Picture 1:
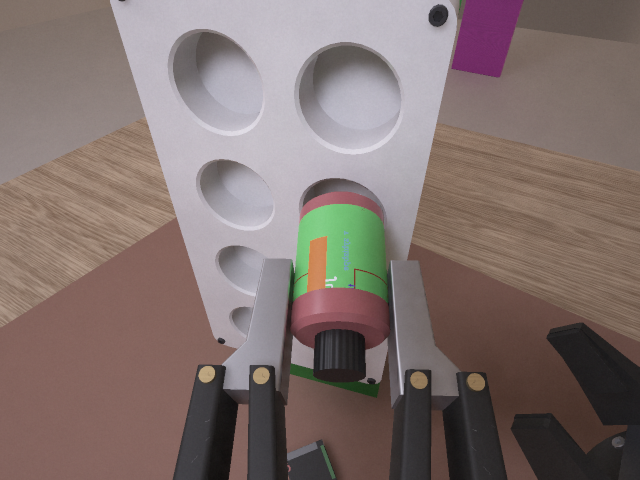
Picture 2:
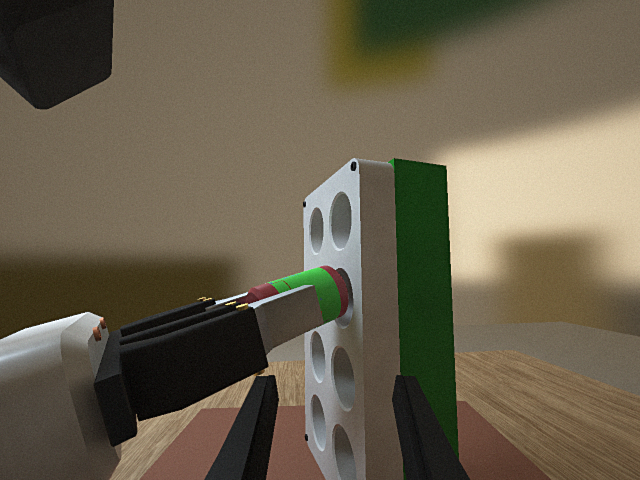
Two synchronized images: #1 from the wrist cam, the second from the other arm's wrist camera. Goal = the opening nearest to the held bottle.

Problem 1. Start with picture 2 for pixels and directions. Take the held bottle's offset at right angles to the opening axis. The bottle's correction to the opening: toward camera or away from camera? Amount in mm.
Away from camera, 1.3 mm.
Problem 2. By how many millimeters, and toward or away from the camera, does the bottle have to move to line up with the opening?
1.3 mm away from the camera.
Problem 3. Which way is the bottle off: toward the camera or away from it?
Toward the camera, 1.3 mm.
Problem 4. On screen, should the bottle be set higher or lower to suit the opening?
lower
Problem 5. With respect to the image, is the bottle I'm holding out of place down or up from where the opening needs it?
up
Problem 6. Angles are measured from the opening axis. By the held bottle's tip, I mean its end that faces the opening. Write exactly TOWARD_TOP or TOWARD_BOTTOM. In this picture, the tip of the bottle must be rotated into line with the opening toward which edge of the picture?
TOWARD_BOTTOM
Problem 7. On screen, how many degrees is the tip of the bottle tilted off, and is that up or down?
15°, up
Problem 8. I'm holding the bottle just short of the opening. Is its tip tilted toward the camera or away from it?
Away from the camera.
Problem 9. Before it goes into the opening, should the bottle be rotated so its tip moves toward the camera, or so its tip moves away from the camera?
It should be rotated so its tip moves toward the camera.
